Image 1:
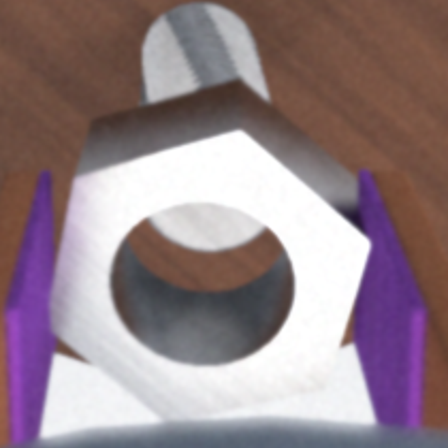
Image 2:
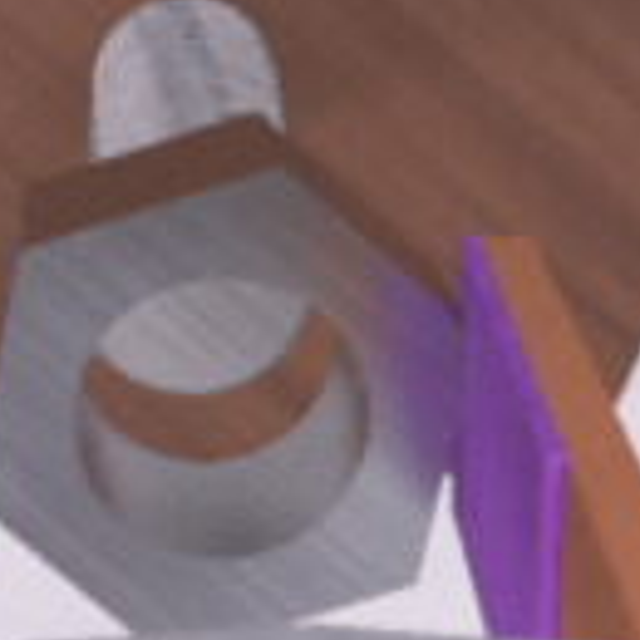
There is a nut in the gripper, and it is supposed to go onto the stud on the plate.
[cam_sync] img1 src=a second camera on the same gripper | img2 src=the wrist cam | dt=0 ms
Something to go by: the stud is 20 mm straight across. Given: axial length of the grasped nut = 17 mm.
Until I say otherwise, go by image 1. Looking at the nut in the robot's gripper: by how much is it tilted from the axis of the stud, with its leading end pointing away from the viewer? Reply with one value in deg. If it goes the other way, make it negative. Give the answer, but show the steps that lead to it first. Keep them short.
If it were straight, the nut would be seen about 22° from end-on
It's seen about 26° from end-on
Its back end leans 26 - 22 = 4° away from the viewer, so its leading end points toward the viewer
=> -4
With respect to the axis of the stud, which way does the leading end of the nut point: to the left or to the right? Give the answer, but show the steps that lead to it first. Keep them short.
Leading end at [206, 216]
10 mm back along its center line: [204, 255]
If it were straight, that would be at [208, 250]
The difference has a component of 4.9 px to the left
At about 8.8 px/mm, that's 4.9 / 8.8 = 0.6 mm
Its back end leans asin(0.6 / 10) = 3° that way, so its leading end points to the right
=> right
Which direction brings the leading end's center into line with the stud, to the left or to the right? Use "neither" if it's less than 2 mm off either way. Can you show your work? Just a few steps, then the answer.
Leading end at [206, 216], stud at [210, 184]
Gap along the axis ≈ 10.3 mm
Pushed straight on, it lands at [204, 185]
Its miss has a component of 6.2 px to the left
Scale that way ≈ 7.8 px/mm
Offset = 6.2 / 7.8 = 0.8 mm
=> neither
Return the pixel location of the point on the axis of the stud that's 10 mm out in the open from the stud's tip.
[212, 214]
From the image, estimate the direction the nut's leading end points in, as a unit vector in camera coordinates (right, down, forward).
[0.11, -0.32, 0.94]
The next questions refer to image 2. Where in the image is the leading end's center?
[204, 337]
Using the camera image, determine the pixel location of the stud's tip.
[192, 289]
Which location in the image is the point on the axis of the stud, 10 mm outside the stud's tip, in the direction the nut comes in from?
[193, 337]
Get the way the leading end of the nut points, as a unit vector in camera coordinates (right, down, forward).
[0.01, -0.19, 0.98]
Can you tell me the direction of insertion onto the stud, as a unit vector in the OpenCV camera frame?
[0.06, -0.26, 0.96]
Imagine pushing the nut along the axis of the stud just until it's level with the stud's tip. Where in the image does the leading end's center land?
[201, 287]
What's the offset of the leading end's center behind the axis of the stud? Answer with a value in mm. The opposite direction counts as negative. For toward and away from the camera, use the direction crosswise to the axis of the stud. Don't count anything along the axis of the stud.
-0.1
